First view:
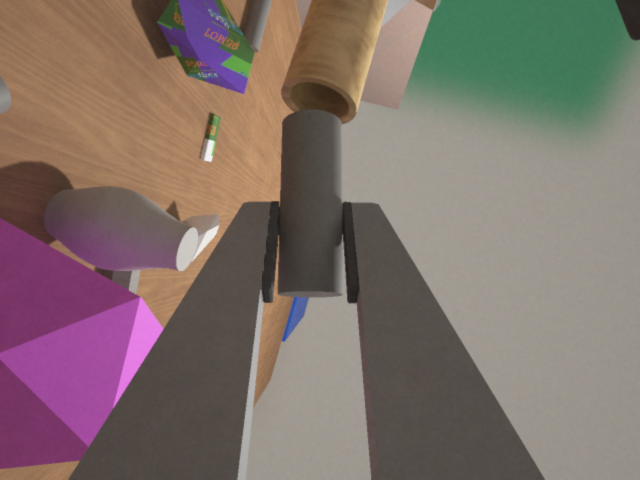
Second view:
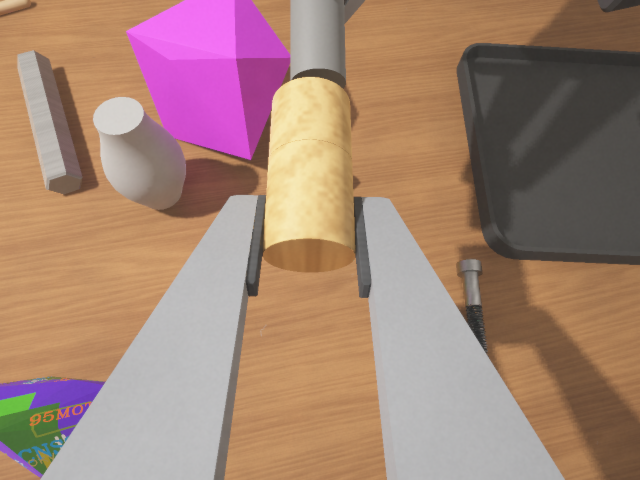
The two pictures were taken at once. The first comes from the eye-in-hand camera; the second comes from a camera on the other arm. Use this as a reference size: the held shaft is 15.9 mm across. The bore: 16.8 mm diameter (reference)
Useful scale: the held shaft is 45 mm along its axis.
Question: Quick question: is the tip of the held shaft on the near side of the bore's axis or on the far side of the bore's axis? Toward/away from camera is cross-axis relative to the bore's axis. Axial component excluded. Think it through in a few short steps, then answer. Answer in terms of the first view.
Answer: The first view: tip at (311, 125), bore at (318, 103)
The second view: tip at (318, 83), bore at (311, 106)
Let g be the gap along the axis, d the offset away from the first view's camera, and s the offset to the right in the first view
s ≈ 0.0 mm
In the first view it looks 5.9 mm out along the axis: 0.85 g + 0.52 d = 5.9
In the second view it looks 1.9 mm across the axis (right is positive): -0.99 d - 0.15 s = 1.9
Solving: g = 8.1 mm, d = -1.9 mm
Answer: Near side
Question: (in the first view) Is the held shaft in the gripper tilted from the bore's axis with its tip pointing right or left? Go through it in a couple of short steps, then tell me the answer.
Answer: Tip at (311, 125)
30 mm back along its center line: (310, 234)
If it were straight, that would be at (279, 229)
The difference has a component of 31.3 px right
At about 4.01 px/mm, that's 31.3 / 4.01 = 7.8 mm
Its rear end leans asin(7.8 / 30) = 15° that way, so its tip points left
Answer: Left
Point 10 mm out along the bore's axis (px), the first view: (308, 134)
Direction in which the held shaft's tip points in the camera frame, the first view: [0.01, -0.97, 0.23]
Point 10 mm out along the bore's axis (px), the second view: (311, 79)
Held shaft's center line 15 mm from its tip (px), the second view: (317, 36)
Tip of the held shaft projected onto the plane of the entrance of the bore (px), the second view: (318, 105)
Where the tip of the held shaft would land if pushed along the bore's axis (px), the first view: (319, 99)
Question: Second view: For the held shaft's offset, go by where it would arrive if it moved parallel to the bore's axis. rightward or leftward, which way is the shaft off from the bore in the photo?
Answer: rightward
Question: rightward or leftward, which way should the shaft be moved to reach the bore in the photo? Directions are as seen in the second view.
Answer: leftward
